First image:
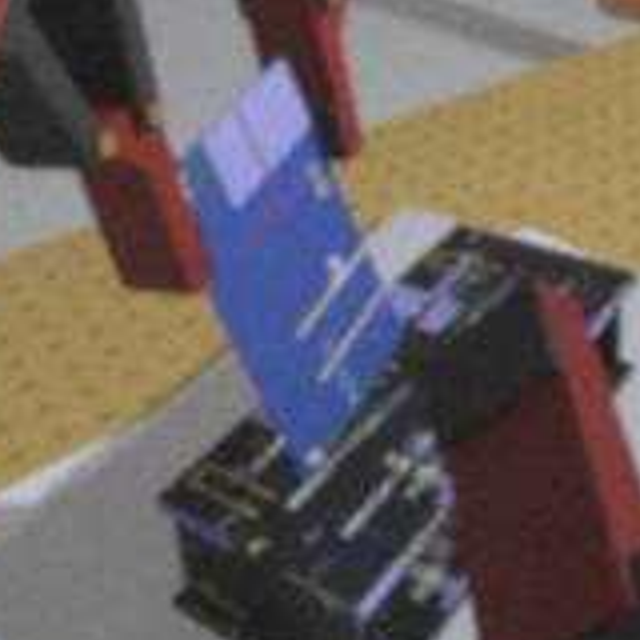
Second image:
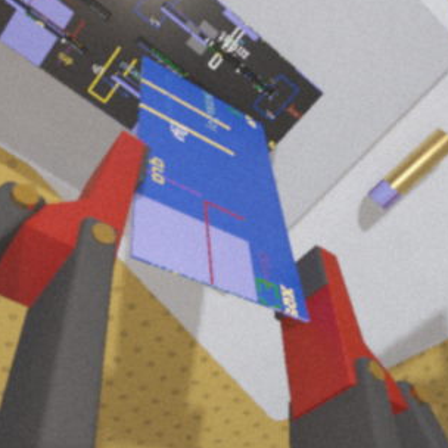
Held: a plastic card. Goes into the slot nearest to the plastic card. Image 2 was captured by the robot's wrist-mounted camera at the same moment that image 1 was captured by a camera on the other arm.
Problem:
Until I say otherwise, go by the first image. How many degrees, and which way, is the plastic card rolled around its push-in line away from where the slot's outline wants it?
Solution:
5° counterclockwise.
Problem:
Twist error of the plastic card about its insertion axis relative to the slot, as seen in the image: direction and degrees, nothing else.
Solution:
counterclockwise 5°
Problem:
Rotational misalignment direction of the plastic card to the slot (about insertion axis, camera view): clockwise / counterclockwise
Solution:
counterclockwise
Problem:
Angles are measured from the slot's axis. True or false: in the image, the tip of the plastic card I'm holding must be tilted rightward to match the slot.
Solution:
False
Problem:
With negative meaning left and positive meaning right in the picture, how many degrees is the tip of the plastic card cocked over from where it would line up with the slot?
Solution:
17°
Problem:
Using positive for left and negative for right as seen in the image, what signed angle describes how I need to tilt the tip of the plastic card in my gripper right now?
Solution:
17°
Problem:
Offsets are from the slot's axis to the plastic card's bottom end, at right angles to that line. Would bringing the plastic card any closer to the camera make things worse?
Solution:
Yes
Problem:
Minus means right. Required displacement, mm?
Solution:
1 mm
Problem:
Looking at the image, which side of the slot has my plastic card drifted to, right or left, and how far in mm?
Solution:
Right, 1 mm
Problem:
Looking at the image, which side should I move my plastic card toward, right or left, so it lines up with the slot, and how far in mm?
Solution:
Left, 1 mm
